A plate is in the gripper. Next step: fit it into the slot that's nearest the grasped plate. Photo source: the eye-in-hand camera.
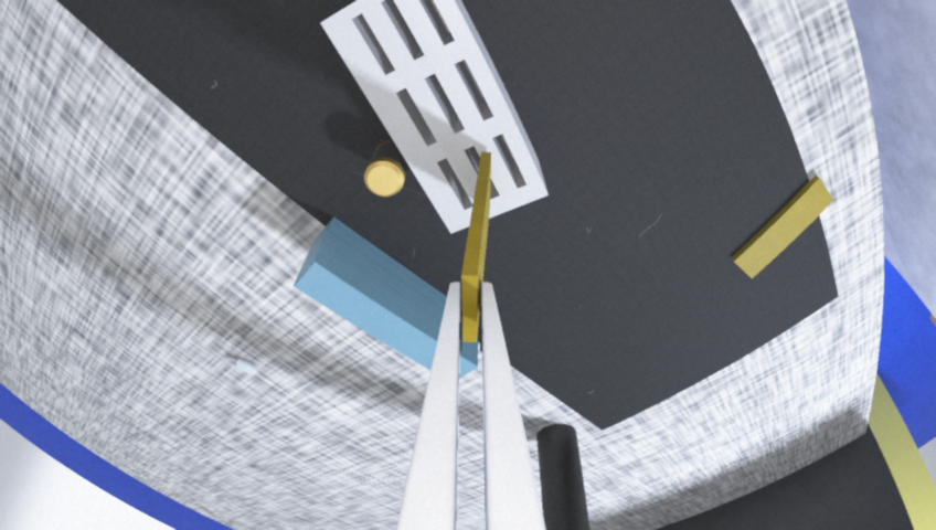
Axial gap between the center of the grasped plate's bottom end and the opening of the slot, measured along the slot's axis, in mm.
2.2 mm

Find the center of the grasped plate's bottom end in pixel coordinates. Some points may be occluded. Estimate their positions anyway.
x=485, y=179

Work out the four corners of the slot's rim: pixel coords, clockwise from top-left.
x=463, y=150, x=474, y=145, x=500, y=195, x=490, y=199

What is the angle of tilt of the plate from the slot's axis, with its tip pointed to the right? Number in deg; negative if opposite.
4

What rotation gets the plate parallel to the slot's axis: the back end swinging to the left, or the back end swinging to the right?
right

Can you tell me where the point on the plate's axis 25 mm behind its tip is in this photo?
x=482, y=205

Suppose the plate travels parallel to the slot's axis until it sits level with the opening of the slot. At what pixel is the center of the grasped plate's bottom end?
x=485, y=177

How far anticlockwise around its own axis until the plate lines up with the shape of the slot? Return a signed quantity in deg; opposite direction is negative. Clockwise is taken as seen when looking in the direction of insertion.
26

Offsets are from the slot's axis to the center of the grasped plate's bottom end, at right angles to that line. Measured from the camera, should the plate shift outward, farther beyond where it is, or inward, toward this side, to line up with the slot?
Inward

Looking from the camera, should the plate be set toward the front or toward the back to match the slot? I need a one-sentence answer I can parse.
It should be set toward the front.

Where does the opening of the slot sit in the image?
x=482, y=173

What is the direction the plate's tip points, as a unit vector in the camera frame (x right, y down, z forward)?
[0.08, -0.63, 0.77]
